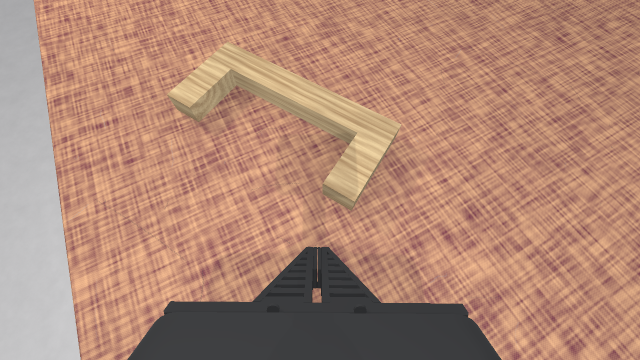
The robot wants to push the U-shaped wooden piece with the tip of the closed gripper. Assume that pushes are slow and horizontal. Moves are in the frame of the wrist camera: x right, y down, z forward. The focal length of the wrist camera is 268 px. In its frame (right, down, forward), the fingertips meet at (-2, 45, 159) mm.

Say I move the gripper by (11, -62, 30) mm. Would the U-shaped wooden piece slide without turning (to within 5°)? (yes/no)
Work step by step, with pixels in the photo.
The push goes from (317, 256) to (333, 155).
In the photo, it goes mostly up.
The center of mass is at (290, 107). Projected to the push's height, it's at (289, 103).
The push's line passes right of the center of mass.
Pushing up, right of the center of mass, turns it counterclockwise.
Answer: no

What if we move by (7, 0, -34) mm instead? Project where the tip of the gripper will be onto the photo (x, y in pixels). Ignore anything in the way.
(331, 276)

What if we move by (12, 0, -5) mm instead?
(337, 258)
